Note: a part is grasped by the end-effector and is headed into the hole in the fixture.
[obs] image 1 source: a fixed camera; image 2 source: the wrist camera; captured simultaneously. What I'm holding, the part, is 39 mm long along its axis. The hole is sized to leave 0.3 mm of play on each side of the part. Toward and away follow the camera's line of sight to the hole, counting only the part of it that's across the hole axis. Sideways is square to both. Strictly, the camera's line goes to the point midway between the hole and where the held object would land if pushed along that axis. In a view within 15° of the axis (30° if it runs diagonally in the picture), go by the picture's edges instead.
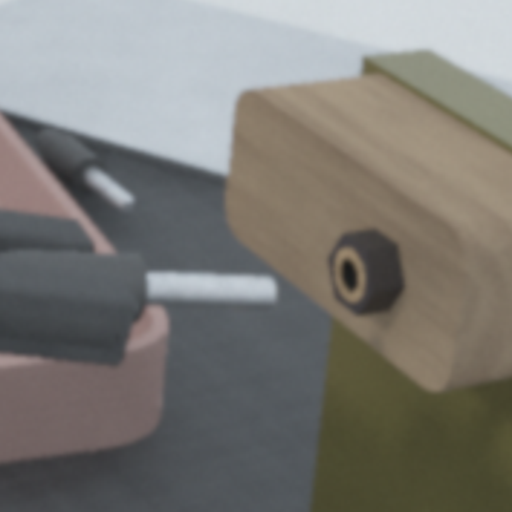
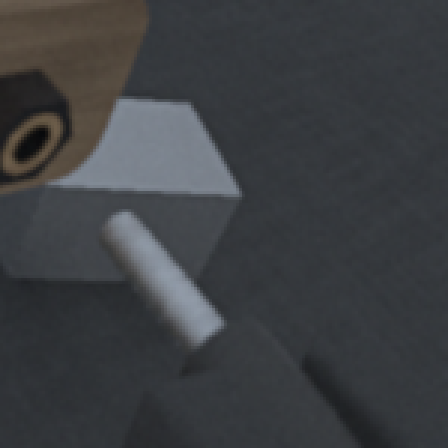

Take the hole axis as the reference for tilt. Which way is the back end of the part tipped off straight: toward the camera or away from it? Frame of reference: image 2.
The back end is tipped toward the camera.
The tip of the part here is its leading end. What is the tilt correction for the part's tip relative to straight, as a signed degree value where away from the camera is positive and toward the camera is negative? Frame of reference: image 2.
-11°
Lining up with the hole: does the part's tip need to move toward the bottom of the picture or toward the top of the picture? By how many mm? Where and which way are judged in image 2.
down, 0.8 mm
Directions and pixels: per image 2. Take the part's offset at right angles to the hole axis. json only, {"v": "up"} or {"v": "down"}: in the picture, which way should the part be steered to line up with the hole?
{"v": "down"}
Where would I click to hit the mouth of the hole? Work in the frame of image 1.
[349, 275]
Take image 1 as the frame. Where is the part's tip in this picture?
[272, 293]
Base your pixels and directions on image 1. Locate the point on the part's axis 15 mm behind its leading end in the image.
[159, 289]
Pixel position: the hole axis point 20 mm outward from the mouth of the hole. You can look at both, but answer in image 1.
[211, 298]
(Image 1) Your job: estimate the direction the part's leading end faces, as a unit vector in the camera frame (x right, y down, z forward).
[0.91, 0.04, 0.41]
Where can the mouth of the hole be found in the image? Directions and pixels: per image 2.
[31, 144]
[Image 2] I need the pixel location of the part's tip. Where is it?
[114, 227]
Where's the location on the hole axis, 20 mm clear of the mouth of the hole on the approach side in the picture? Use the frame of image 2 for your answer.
[156, 290]
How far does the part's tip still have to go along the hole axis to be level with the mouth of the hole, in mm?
12.1 mm
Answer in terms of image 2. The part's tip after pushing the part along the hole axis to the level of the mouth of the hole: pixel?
[41, 142]
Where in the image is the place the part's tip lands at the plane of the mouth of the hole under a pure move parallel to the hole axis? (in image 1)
[354, 279]
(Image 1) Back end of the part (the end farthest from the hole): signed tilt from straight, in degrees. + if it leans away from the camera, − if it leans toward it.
5°
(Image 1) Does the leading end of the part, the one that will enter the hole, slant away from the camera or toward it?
toward
